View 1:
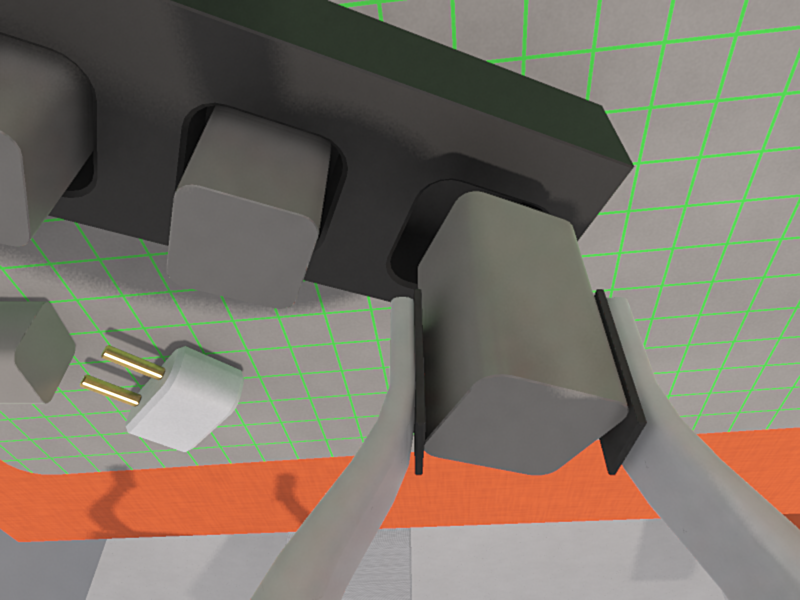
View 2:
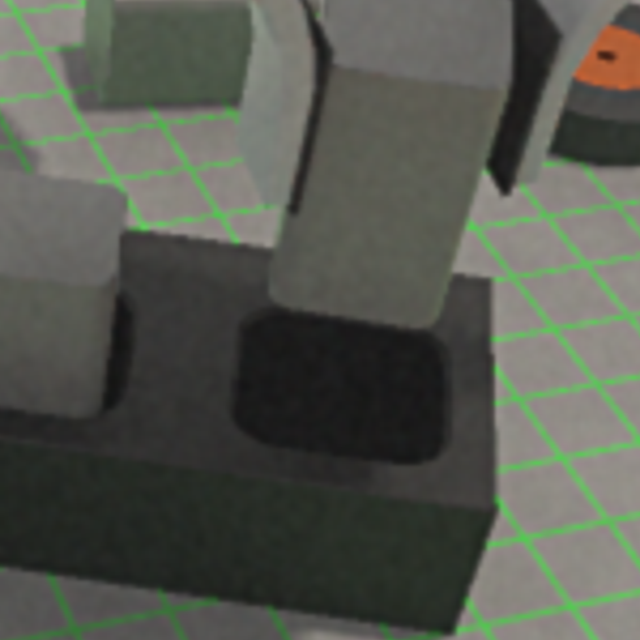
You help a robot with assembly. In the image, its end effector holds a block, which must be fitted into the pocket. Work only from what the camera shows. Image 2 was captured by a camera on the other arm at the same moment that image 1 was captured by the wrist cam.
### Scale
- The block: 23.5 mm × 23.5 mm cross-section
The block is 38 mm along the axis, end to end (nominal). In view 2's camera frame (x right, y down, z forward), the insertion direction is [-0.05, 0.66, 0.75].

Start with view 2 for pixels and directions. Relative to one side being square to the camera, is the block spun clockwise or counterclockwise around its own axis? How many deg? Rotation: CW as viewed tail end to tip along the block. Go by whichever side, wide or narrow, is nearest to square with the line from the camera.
counterclockwise, 6°
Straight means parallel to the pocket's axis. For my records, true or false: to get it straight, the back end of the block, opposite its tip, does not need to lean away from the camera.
False
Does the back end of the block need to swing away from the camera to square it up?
Yes
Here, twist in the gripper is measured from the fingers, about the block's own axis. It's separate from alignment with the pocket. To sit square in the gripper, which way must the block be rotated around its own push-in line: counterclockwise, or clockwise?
It must be rotated counterclockwise, by 22 degrees.
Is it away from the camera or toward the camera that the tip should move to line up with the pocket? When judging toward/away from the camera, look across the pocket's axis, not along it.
toward
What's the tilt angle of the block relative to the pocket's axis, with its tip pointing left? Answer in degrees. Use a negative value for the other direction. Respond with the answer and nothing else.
1
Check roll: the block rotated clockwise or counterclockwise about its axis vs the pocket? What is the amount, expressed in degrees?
clockwise, 1°
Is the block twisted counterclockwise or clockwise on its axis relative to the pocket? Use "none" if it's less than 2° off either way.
none
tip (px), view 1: x=492, y=251
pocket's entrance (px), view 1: x=467, y=248
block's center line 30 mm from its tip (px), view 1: x=513, y=383
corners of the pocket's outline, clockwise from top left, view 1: x=431, y=175, x=561, y=216, x=496, y=308, x=382, y=277
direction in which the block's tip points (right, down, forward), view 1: [0.00, -0.74, 0.67]
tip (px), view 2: x=356, y=264
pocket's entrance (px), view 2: x=341, y=382
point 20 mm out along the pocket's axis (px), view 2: x=370, y=269
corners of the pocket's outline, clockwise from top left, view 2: x=246, y=304, x=444, y=332, x=444, y=466, x=232, y=435
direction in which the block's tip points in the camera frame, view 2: [-0.04, 0.63, 0.77]
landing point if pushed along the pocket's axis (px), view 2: x=338, y=335
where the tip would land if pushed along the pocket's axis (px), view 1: x=485, y=211
